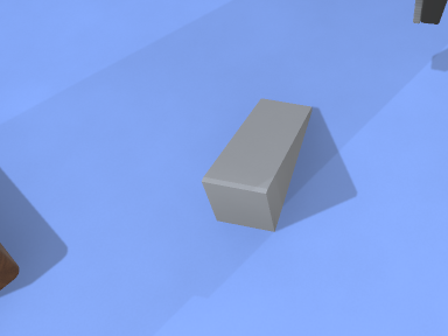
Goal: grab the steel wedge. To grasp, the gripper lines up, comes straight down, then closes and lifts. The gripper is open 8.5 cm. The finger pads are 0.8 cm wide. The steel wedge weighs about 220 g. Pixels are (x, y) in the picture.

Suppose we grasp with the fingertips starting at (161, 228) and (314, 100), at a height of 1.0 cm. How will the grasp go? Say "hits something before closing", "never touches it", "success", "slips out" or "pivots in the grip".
slips out
